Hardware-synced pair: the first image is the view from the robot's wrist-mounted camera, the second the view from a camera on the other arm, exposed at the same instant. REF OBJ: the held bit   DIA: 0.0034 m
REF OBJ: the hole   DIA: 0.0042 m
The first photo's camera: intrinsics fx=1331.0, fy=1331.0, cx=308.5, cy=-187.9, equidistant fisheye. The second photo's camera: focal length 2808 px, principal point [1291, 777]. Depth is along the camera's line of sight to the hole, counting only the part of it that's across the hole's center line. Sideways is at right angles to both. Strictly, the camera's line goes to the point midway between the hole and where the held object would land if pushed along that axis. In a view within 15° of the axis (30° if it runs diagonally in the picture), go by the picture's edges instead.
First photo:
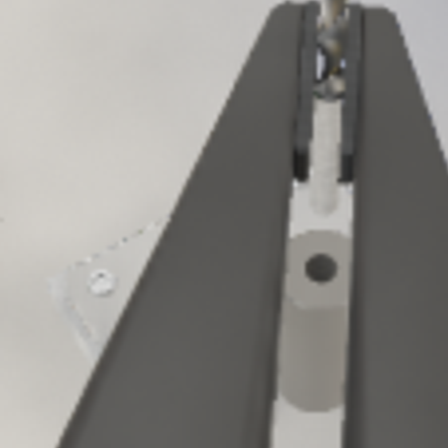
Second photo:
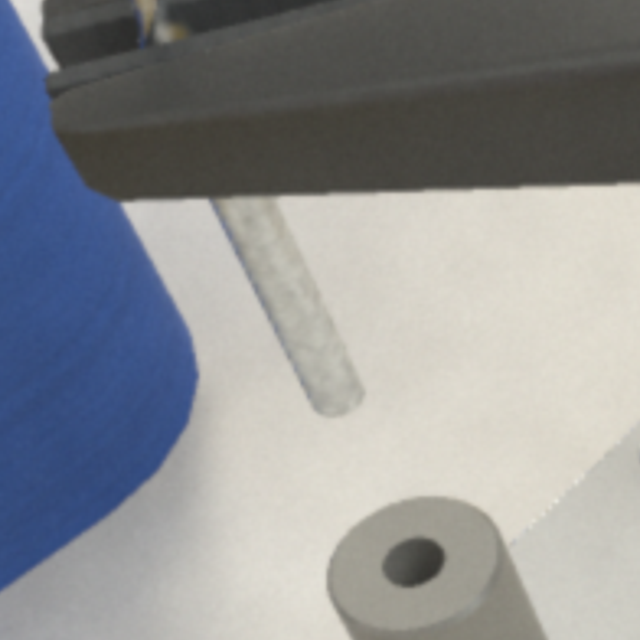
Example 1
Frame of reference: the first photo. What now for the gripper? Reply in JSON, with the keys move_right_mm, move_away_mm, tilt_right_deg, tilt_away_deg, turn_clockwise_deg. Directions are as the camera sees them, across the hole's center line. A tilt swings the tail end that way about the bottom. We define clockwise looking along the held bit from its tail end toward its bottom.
{"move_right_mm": 0.0, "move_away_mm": 0.3, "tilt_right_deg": 0, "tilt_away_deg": 0, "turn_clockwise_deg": 0}

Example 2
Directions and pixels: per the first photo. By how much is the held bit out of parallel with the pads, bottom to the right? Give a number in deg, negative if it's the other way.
0
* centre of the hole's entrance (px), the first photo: [321, 268]
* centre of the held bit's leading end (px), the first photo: [324, 204]
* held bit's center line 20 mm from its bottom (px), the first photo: [328, 107]
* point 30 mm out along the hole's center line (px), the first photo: [327, 138]
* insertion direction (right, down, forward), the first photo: [-0.01, 0.73, 0.68]
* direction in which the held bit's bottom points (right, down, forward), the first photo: [-0.01, 0.73, 0.68]
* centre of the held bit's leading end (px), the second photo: [339, 400]
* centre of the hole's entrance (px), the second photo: [413, 562]
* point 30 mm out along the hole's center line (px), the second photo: [259, 249]
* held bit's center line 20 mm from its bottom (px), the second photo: [226, 166]
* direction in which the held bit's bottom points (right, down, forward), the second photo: [0.03, 0.54, 0.84]
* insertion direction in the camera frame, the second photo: [0.03, 0.54, 0.84]
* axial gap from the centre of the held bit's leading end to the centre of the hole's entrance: 17 mm
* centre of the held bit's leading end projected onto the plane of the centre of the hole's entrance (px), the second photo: [418, 561]
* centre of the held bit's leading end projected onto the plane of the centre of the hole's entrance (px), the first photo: [321, 270]
